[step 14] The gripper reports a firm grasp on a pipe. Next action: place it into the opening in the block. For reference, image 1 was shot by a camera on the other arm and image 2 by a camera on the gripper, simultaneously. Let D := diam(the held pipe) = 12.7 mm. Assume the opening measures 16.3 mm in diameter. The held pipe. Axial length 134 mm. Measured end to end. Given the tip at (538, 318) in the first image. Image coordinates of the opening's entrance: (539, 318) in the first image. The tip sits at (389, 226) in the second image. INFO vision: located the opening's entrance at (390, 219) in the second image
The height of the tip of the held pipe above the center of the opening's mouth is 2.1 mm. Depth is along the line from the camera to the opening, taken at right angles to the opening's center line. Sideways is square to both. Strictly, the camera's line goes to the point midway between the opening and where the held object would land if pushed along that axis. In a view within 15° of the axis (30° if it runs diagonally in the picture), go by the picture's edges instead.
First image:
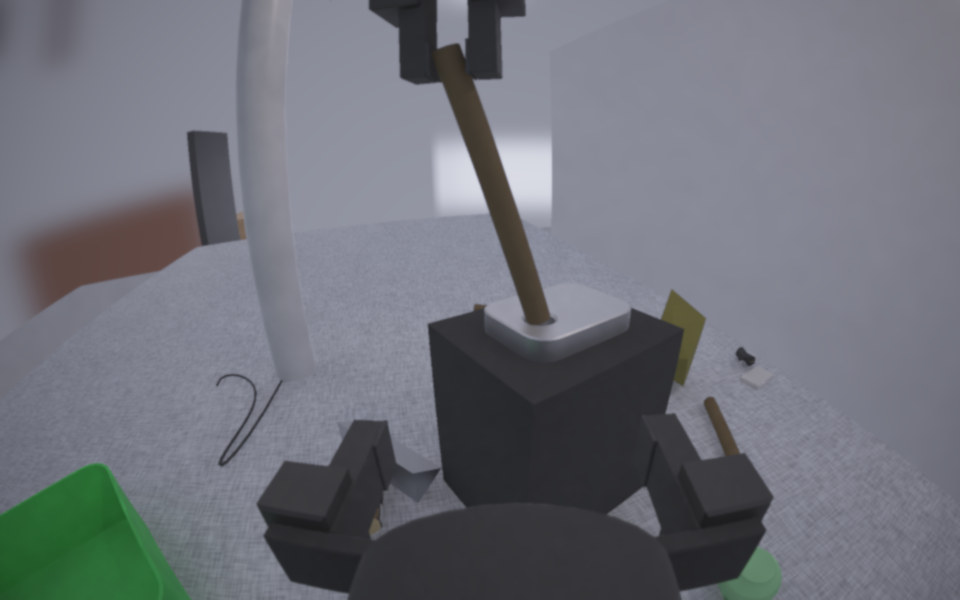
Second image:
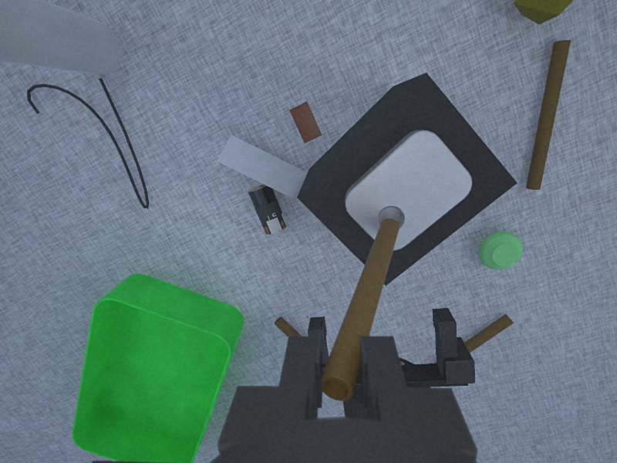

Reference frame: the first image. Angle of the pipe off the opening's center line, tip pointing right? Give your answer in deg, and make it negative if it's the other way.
16
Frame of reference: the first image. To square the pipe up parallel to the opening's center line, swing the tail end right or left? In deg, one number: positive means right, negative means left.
16
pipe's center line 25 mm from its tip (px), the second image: (384, 244)
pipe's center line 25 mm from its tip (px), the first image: (524, 274)
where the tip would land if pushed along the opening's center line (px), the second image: (389, 225)
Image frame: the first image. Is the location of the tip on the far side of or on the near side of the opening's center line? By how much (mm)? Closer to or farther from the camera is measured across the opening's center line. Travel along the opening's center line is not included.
5 mm to the near side
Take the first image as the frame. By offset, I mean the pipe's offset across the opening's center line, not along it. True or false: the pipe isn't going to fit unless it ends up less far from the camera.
False
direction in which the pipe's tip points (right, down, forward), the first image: [0.33, 0.84, 0.43]
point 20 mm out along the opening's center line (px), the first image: (540, 281)
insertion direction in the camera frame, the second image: [0.07, -0.33, 0.94]
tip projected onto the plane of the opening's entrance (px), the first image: (538, 321)
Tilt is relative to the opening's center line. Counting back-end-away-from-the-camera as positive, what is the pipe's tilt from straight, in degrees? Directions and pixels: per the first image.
-8 degrees
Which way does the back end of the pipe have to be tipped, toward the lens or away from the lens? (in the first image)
Away from the lens
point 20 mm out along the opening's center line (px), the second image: (395, 228)
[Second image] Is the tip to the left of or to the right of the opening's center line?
left
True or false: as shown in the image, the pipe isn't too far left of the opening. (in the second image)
False
